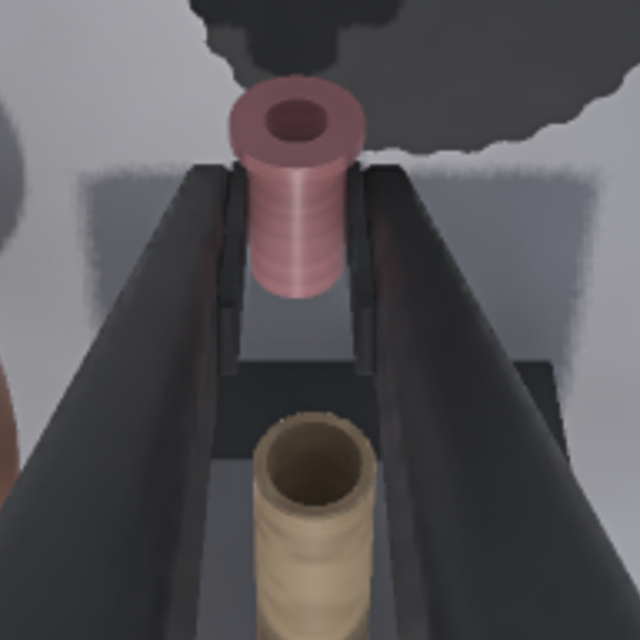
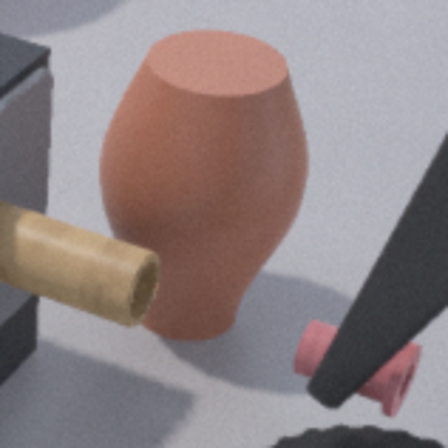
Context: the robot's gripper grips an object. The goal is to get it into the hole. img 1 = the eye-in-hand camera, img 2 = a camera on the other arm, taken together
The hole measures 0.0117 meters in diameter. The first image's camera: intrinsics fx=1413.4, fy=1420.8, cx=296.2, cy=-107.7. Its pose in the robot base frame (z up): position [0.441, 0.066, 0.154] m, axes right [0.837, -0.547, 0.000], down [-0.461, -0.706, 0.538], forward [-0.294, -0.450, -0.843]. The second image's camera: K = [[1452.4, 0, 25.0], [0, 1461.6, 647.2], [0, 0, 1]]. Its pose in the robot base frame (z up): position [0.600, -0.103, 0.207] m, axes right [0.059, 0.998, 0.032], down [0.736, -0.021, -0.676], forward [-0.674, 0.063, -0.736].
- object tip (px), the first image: (296, 261)
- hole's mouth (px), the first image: (314, 462)
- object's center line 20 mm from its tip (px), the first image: (296, 122)
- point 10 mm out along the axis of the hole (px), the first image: (315, 408)
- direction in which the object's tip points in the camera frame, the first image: [0.00, 0.84, 0.54]
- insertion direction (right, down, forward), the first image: [0.00, 0.84, 0.54]
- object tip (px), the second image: (304, 346)
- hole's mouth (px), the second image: (144, 291)
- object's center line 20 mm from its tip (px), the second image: (405, 381)
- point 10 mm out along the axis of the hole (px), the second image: (190, 307)
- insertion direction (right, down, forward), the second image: [-0.87, -0.38, 0.32]
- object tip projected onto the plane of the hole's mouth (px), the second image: (148, 292)
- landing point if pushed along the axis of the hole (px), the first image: (296, 452)
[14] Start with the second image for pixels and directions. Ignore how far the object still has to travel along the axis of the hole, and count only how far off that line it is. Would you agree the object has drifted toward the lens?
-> No
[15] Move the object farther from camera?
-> No
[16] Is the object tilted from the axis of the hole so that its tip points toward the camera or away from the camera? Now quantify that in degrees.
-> 0 degrees
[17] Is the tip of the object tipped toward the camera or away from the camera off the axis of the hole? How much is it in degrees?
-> 0 degrees
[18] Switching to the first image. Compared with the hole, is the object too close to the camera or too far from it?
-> Too far
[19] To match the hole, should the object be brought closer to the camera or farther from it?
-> Closer
